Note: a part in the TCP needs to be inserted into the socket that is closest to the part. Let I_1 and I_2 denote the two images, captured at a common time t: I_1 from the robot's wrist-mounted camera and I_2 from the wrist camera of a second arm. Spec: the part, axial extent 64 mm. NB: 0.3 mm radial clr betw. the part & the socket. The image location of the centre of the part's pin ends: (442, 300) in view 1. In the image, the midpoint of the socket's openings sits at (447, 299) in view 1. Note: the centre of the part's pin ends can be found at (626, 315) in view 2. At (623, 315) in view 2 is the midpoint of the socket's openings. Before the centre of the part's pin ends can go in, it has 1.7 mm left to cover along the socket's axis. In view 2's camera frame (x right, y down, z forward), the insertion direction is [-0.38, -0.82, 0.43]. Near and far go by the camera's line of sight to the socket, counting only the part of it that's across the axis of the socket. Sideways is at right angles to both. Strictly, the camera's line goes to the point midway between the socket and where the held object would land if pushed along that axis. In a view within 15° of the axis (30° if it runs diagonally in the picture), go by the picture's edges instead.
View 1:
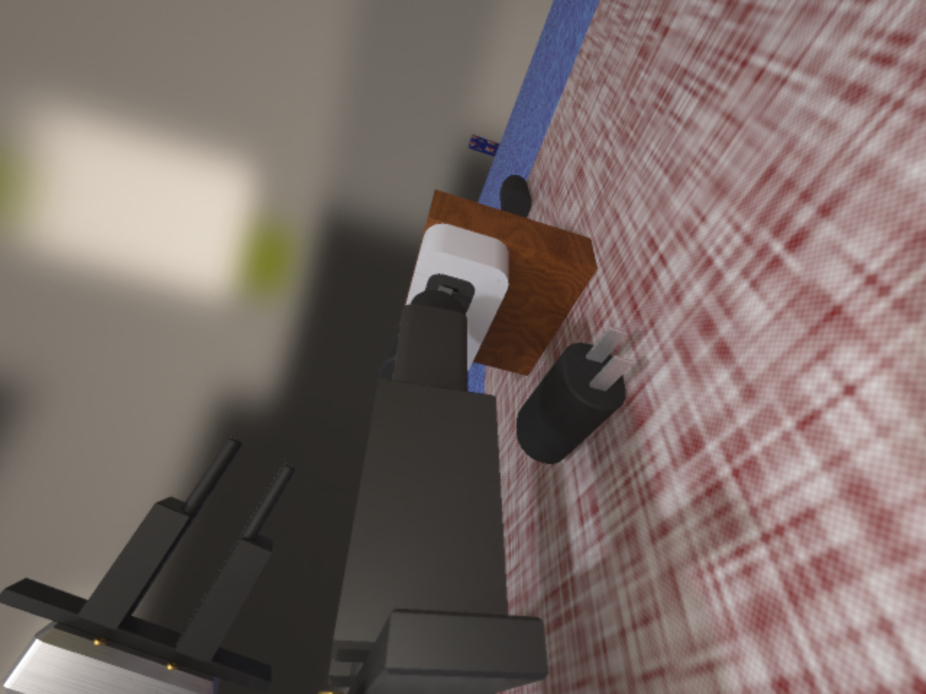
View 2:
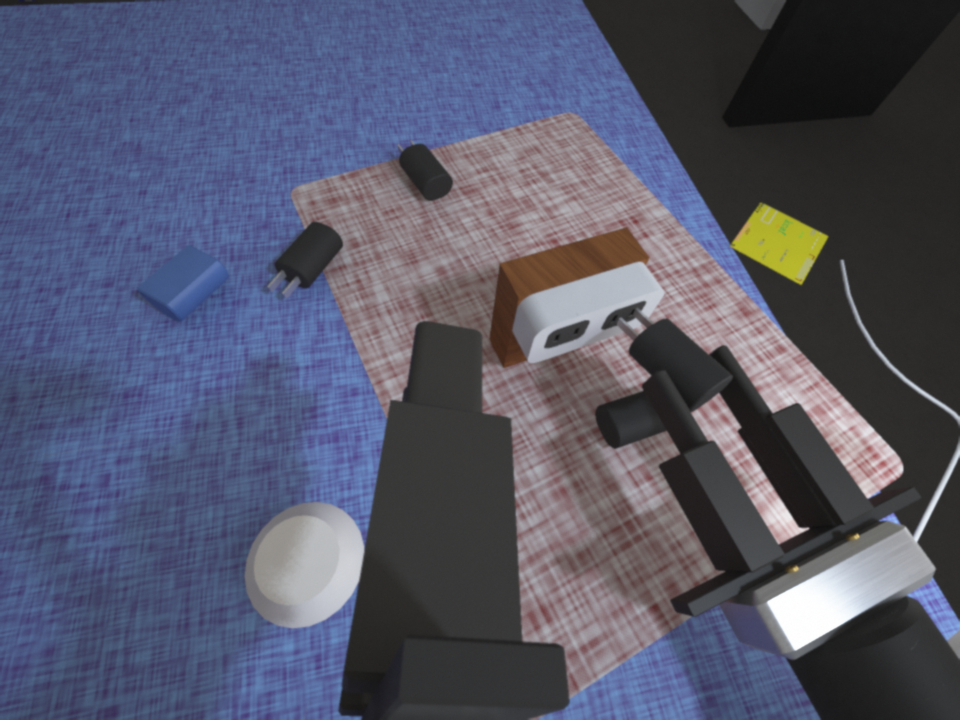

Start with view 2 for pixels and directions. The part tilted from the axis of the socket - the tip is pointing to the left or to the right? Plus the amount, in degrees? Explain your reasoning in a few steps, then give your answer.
Tip at (626, 315)
50 mm back along its center line: (691, 376)
If it were straight, that would be at (674, 387)
The difference has a component of 20.4 px to the right
At about 1.97 px/mm, that's 20.4 / 1.97 = 10.4 mm
Its back end leans asin(10.4 / 50) = 12° that way, so its tip points to the left
So: left, 12°
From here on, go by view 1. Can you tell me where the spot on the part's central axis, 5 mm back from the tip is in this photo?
(440, 305)
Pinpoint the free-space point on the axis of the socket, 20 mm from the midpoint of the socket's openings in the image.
(442, 330)
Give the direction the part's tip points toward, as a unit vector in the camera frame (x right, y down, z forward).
[0.13, -0.57, 0.81]
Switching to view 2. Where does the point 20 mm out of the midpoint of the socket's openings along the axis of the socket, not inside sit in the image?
(641, 342)
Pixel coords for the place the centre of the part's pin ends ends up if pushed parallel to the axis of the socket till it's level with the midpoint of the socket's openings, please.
(625, 313)
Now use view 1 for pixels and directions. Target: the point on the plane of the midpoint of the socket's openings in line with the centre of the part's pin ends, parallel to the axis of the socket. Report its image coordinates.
(443, 298)
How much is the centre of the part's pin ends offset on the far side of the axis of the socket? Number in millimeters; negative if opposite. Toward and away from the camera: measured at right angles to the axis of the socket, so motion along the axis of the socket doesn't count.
-0.6
